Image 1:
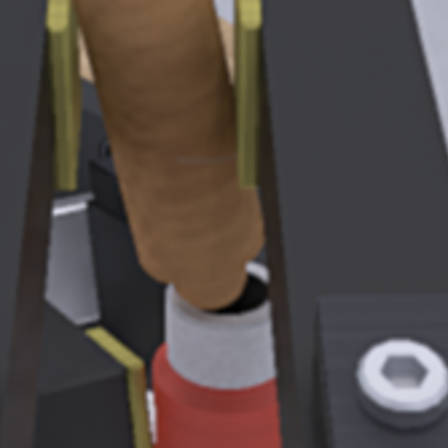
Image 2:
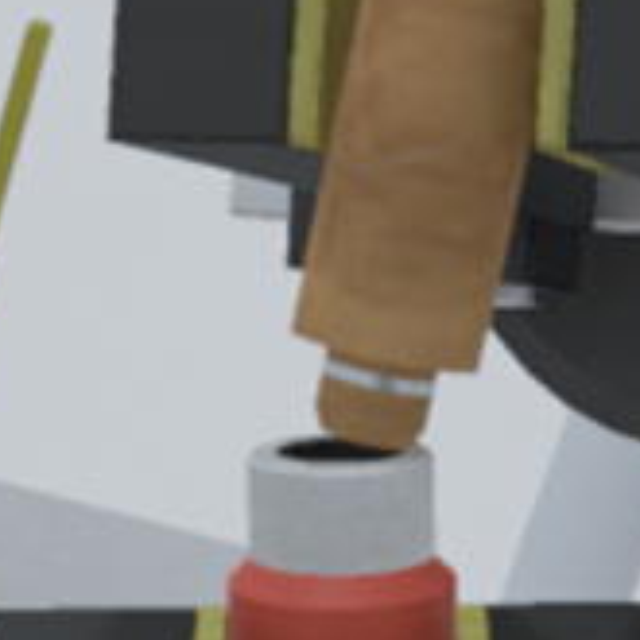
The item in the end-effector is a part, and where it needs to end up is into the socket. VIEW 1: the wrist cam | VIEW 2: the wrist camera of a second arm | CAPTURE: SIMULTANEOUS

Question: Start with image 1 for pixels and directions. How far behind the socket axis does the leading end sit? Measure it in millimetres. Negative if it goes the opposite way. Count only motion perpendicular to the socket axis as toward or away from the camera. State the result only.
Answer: -0.7
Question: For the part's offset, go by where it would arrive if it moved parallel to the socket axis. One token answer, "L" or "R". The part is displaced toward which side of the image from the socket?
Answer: L
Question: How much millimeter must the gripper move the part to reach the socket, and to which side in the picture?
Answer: 1.6 mm to the right
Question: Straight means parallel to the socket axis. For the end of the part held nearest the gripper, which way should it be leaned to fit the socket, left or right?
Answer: right
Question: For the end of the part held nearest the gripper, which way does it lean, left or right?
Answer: left
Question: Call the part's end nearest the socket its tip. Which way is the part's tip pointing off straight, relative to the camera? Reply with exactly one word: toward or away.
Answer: away
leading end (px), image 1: [212, 287]
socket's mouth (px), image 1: [227, 291]
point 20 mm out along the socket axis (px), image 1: [227, 112]
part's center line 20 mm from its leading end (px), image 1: [173, 125]
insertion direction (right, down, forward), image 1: [0.01, 0.96, 0.27]
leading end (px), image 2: [365, 437]
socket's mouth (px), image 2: [340, 450]
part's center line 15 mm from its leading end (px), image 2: [413, 218]
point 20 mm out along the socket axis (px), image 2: [336, 151]
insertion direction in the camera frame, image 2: [0.01, 0.99, 0.16]
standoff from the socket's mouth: 0.9 mm
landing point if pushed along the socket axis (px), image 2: [365, 450]
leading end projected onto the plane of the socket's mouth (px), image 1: [212, 295]
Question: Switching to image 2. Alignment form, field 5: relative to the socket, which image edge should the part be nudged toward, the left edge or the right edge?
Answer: Left edge
